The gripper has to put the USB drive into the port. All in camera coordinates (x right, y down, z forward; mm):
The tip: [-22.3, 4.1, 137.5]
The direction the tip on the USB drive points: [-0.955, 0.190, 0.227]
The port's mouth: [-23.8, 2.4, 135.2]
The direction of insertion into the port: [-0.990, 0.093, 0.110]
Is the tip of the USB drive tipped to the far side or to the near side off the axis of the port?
Far side
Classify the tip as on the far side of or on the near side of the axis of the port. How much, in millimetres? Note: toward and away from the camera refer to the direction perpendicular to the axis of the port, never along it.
Far side, 2 mm
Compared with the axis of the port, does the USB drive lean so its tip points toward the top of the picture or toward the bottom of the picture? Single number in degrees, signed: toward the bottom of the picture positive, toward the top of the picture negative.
6
